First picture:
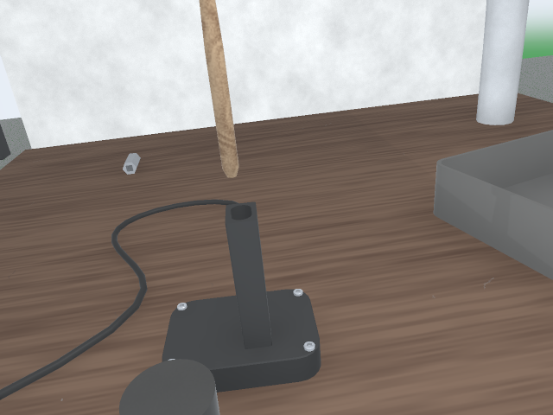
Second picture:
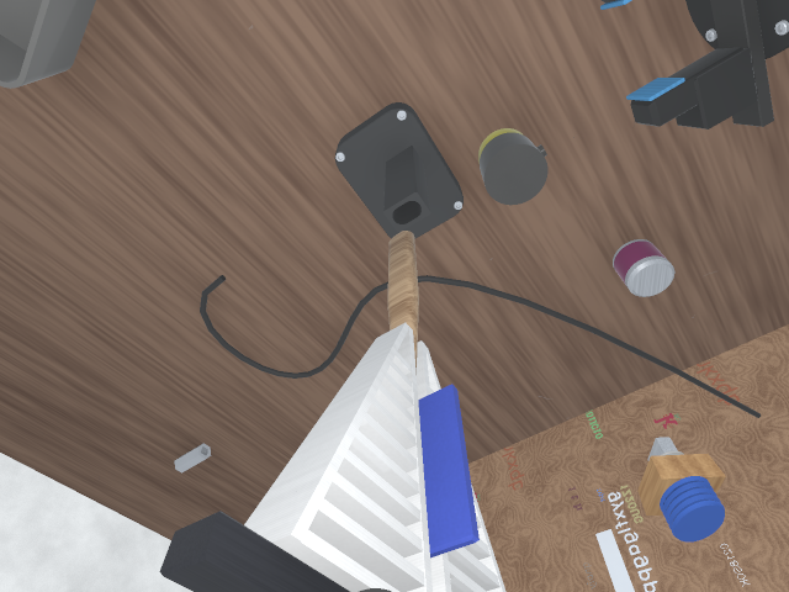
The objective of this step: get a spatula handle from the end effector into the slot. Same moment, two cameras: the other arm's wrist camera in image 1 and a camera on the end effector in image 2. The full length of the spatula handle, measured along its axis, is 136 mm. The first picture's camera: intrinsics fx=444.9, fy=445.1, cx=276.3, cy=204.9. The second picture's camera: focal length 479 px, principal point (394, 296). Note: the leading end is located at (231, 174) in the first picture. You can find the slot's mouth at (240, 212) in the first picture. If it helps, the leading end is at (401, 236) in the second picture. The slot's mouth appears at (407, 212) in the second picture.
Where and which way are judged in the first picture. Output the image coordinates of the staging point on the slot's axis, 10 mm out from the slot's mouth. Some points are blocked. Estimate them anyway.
(237, 189)
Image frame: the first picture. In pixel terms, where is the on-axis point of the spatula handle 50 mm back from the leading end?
(213, 44)
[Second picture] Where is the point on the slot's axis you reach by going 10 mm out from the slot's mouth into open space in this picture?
(407, 222)
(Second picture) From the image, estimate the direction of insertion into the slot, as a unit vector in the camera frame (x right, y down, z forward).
[0.00, -0.57, 0.82]
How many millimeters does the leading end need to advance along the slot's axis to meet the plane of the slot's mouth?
15.2 mm
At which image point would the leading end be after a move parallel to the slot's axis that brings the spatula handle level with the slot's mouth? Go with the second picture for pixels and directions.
(401, 220)
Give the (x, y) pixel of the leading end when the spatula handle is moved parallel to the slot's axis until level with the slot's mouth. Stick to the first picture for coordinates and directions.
(236, 208)
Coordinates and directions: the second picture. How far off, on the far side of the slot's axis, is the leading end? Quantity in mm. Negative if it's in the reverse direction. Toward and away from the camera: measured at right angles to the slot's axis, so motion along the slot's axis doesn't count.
3.8
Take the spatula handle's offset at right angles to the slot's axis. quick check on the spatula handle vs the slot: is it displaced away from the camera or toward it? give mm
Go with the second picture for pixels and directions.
away from the camera, 3.8 mm
